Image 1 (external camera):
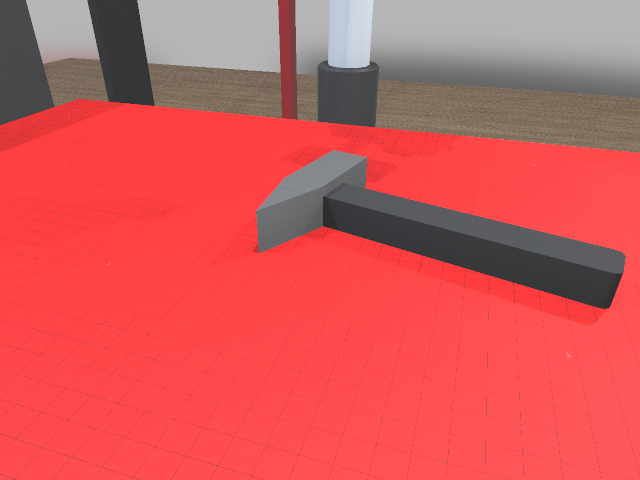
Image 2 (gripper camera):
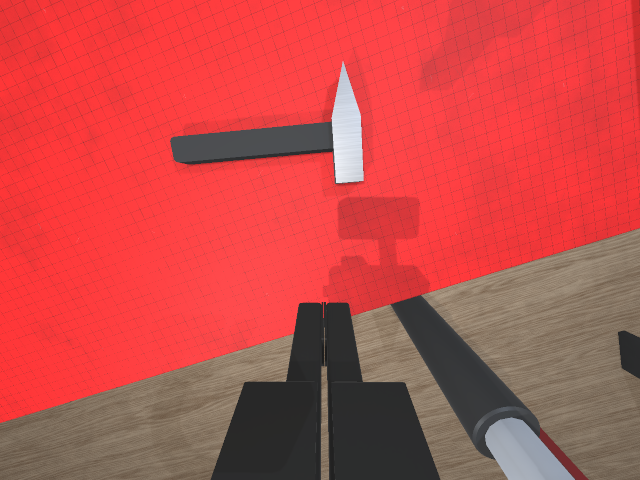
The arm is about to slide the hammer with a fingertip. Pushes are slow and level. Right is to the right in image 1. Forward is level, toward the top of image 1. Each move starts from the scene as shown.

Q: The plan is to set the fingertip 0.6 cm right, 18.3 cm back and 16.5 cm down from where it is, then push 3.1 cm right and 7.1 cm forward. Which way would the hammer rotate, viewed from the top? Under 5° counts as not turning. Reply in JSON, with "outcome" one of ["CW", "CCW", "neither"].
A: {"outcome": "CCW"}

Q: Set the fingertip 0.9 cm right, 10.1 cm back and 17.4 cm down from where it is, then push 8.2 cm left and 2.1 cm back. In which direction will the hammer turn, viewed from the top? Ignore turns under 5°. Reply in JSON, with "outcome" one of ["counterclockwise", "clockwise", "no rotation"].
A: {"outcome": "clockwise"}

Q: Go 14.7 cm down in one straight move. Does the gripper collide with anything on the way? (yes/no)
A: no
